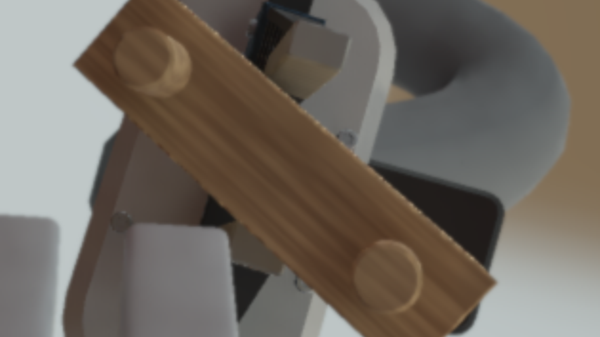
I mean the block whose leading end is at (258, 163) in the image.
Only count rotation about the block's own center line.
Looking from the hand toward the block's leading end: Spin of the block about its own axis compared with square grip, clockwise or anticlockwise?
anticlockwise
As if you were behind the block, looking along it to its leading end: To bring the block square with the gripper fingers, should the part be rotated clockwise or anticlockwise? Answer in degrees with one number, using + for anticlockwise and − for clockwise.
-26
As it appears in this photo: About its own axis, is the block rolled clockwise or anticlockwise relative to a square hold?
clockwise
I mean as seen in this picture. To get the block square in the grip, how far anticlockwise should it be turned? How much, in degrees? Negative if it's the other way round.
26
